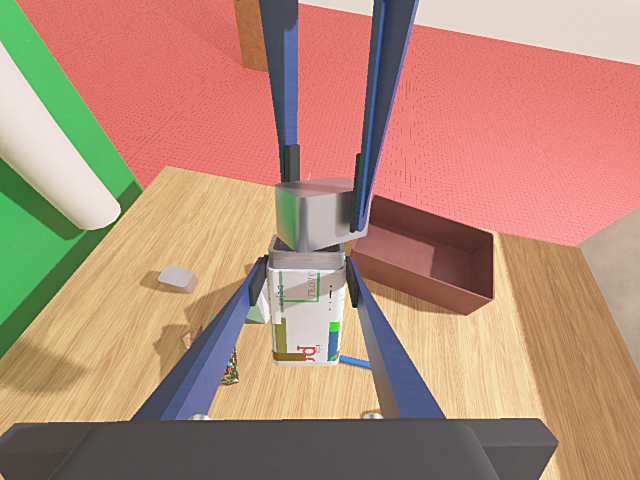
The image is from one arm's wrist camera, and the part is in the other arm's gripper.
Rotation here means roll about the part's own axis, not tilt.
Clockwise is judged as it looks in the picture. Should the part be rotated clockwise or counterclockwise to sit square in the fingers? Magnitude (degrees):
counterclockwise, 26°
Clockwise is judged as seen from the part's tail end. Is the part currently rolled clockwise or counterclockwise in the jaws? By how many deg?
clockwise, 26°
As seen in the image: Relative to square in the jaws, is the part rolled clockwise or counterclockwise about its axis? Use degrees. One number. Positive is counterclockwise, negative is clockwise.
-26
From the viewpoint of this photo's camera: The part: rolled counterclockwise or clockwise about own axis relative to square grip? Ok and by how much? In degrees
clockwise, 26°
